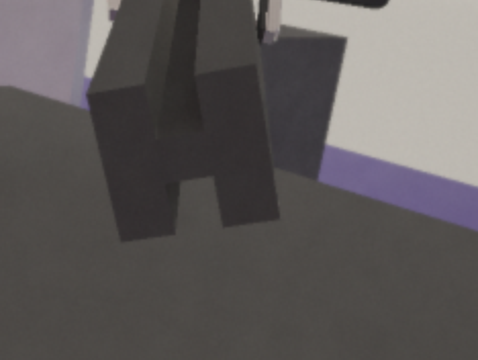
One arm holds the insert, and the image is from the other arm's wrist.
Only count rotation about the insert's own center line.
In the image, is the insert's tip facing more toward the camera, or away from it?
Toward
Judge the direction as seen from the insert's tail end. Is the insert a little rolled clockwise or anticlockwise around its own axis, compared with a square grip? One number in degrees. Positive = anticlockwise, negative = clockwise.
-19
